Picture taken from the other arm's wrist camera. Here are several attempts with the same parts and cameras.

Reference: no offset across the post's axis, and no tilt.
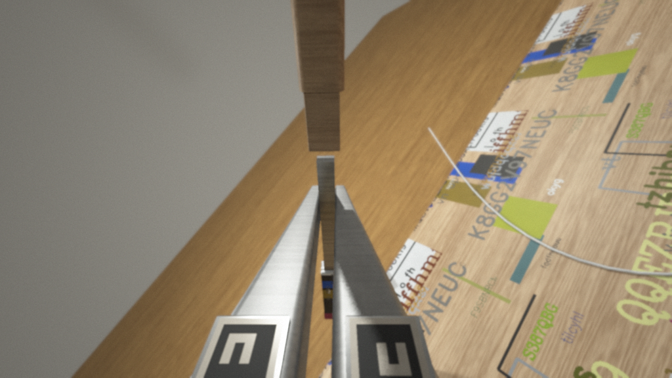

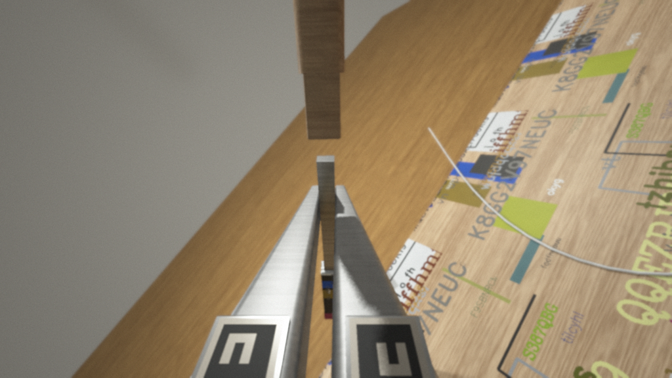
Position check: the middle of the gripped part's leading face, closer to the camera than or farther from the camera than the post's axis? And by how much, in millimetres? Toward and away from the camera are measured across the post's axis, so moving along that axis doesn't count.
1.9 mm closer

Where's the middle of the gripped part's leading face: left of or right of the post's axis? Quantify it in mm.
0.0 mm

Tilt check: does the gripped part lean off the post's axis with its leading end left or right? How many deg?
0°

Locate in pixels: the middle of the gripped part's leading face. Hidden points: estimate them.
[324, 135]

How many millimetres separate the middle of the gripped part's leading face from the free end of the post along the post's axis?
10.3 mm

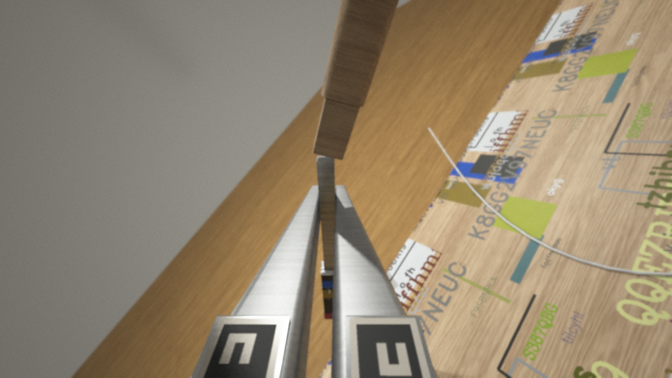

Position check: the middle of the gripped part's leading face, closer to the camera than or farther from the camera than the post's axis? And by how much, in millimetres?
0.1 mm closer

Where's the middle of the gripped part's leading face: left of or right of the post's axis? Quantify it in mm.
1.2 mm right

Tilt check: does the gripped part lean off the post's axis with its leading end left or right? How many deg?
15° left

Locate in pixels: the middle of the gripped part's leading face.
[328, 150]

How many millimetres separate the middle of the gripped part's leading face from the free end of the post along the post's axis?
3.4 mm

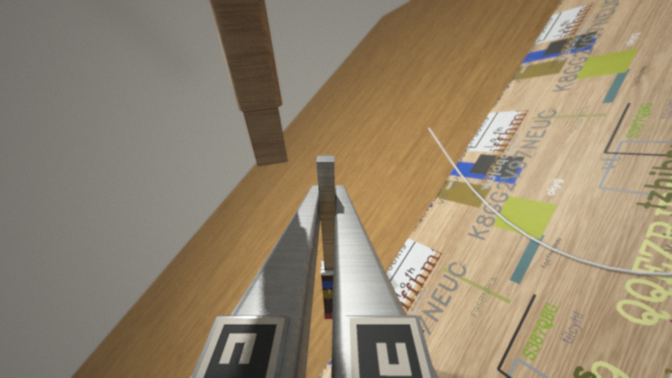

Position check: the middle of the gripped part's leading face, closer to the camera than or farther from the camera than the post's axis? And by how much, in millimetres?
3.6 mm farther

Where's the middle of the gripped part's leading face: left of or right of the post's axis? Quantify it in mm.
20.2 mm left

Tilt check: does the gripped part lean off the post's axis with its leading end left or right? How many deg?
2° right

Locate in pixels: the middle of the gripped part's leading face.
[272, 158]

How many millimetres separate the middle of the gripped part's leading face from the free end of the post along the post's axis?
0.3 mm
